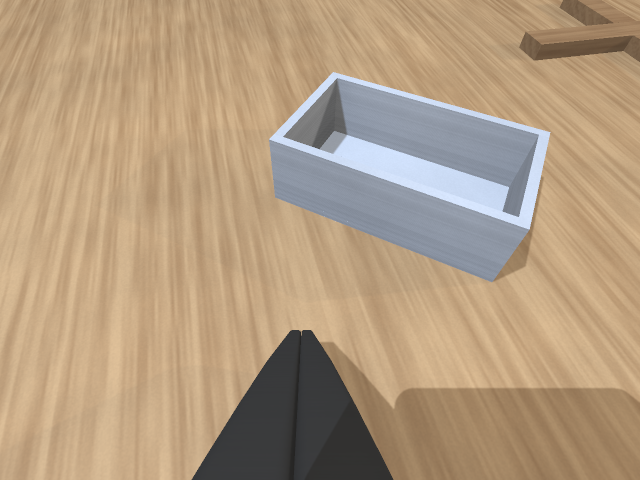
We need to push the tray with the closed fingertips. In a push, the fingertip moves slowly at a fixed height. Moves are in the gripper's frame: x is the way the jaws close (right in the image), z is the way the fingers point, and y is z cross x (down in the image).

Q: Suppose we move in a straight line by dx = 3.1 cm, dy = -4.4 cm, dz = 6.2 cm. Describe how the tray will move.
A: It slides, and turns clockwise by about 10° (seen from above).

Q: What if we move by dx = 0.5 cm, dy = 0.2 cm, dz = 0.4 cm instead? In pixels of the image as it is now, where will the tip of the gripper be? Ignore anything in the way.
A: (317, 347)
